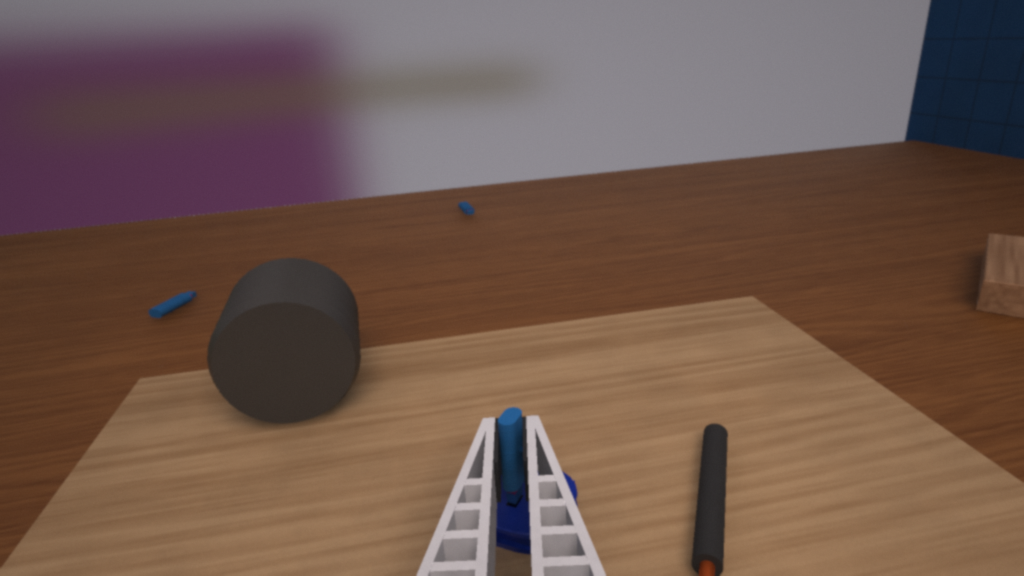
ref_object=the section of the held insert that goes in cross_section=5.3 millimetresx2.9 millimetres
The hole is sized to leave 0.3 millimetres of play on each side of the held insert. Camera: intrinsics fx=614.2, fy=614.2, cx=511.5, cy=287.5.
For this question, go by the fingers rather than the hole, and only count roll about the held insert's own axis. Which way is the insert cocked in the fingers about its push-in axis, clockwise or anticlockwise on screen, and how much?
clockwise, 25°
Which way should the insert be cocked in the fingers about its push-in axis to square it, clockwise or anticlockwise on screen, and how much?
anticlockwise, 25°
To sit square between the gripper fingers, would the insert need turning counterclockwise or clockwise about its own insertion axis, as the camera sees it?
Counterclockwise
